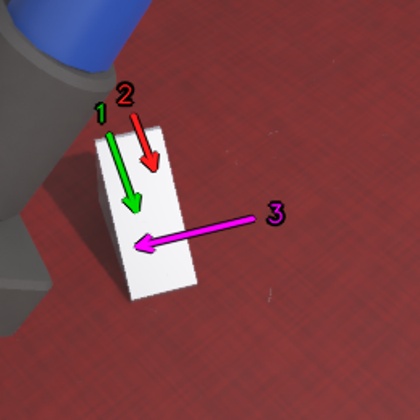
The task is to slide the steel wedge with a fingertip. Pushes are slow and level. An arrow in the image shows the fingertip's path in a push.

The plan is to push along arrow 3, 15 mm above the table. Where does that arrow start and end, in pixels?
From (252, 218) to (137, 246)

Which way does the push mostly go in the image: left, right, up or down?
left

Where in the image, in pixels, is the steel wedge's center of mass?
(140, 207)

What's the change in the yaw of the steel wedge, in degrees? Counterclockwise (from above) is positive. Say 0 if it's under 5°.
-46
